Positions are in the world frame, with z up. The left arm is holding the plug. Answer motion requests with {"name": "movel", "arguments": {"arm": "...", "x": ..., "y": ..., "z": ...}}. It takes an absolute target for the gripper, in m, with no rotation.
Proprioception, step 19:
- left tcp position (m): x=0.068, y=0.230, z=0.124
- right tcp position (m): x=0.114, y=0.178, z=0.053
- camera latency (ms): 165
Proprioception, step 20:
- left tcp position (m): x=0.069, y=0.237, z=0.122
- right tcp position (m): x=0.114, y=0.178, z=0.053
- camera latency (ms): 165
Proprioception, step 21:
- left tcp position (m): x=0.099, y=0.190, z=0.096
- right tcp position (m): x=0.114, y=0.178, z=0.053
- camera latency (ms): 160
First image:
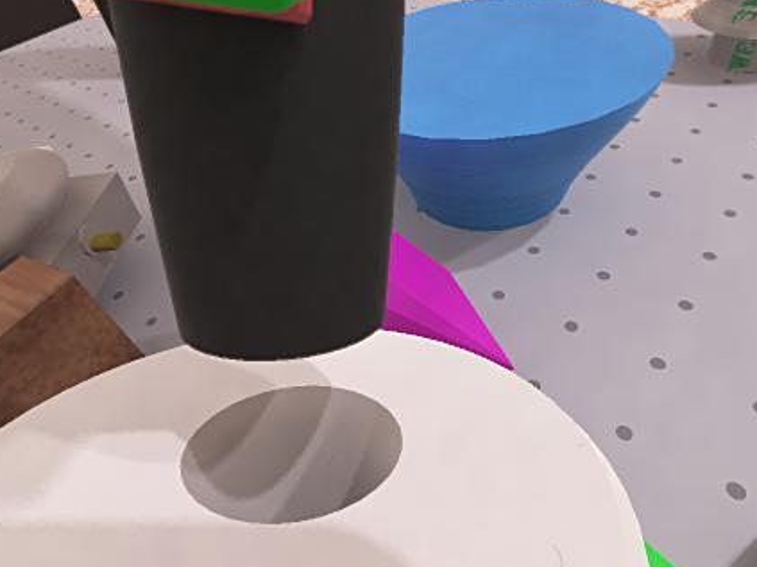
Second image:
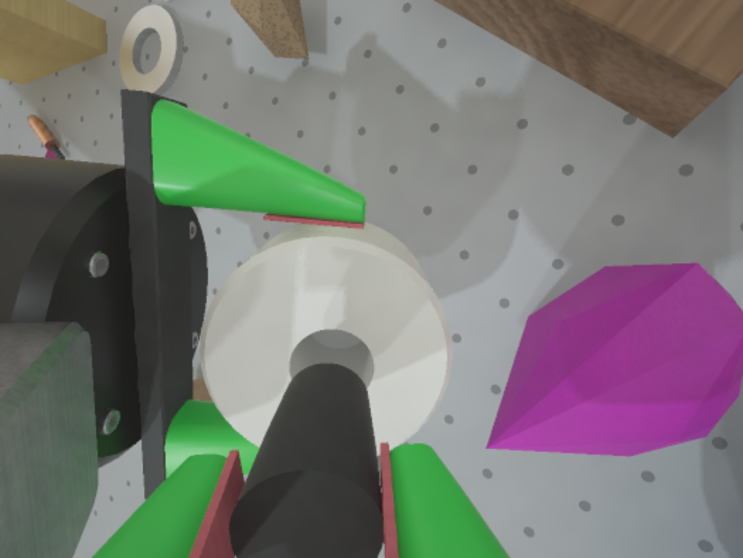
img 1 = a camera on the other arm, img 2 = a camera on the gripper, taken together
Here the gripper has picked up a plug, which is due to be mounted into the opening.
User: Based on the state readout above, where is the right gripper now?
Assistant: x=0.114, y=0.178, z=0.053
